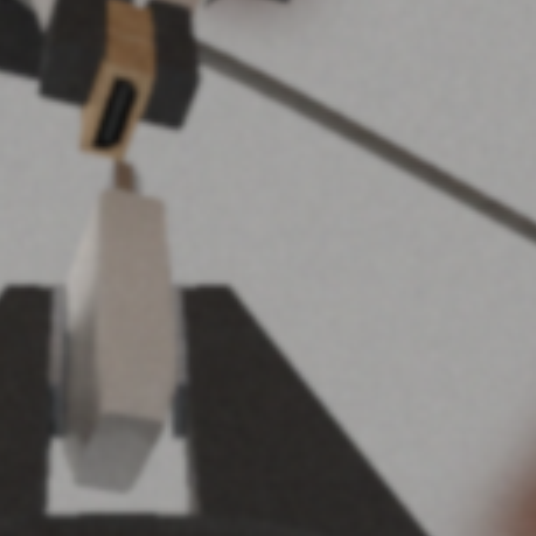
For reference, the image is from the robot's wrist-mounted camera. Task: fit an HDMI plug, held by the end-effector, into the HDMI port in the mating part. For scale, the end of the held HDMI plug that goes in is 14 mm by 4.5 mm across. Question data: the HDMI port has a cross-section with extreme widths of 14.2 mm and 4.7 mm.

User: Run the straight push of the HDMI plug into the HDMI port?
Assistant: Yes. It's lined up and straight, so slide it straight in.
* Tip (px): (116, 200)
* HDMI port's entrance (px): (115, 115)
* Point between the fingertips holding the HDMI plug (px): (117, 311)
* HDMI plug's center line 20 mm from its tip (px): (116, 299)
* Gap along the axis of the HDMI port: 21.9 mm
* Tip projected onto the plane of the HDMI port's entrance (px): (115, 115)
